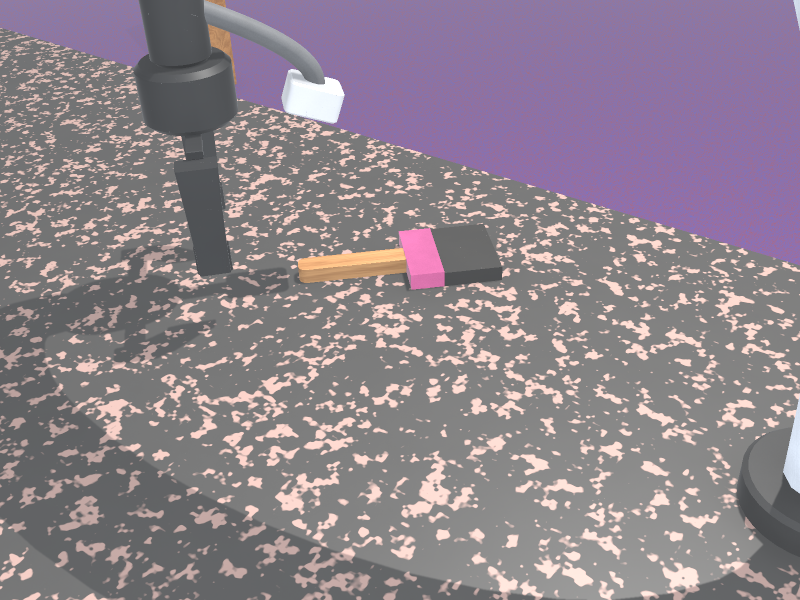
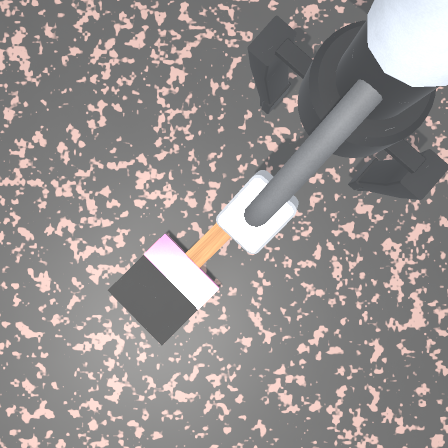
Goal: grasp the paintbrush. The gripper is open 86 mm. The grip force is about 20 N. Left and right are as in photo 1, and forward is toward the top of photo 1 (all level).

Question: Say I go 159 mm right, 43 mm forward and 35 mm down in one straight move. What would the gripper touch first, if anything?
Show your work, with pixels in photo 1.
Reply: Path of the gripper's tip: (212, 237) to (422, 242)
Height above the table: 43 mm to 8 mm
After 145 mm, a finger hits the paintbrush at (422, 272).
Answer: The paintbrush
